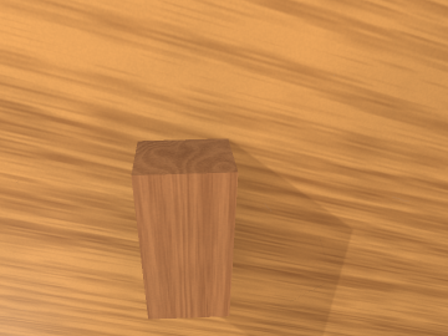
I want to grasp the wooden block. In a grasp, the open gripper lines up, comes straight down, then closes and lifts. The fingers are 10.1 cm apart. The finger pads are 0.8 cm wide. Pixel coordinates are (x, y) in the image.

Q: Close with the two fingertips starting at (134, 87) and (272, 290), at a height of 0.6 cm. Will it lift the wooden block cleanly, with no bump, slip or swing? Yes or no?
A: No
